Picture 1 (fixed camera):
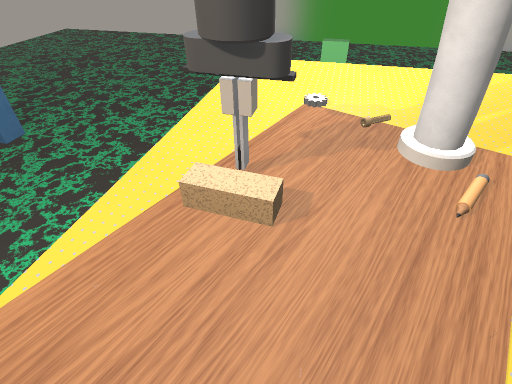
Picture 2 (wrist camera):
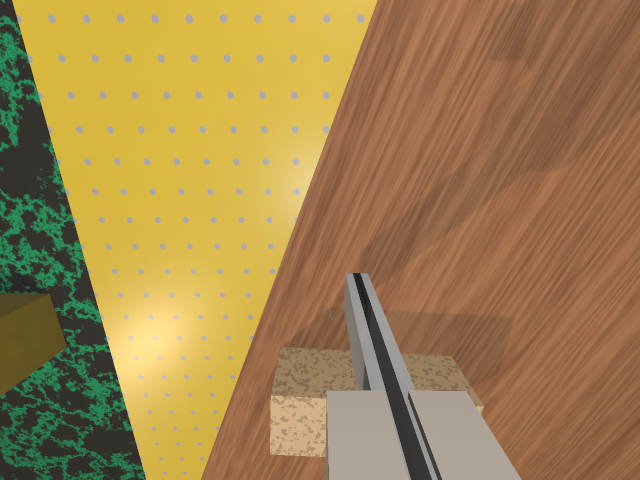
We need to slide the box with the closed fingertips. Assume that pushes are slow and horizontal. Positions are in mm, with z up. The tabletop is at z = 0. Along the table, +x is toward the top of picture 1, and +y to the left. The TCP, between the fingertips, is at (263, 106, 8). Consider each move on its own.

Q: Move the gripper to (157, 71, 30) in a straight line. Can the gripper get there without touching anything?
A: No

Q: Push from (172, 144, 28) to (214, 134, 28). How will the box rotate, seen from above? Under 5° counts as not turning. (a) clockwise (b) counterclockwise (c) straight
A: a

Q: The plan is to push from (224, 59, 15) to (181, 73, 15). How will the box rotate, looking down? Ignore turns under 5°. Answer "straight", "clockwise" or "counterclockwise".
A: clockwise

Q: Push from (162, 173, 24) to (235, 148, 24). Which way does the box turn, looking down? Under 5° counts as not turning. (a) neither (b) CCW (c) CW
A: c

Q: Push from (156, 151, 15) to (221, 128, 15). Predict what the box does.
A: It slides, and turns clockwise by about 40° (seen from above).

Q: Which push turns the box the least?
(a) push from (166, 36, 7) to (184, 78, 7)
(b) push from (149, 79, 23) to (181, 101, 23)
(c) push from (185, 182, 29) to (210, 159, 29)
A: (a)
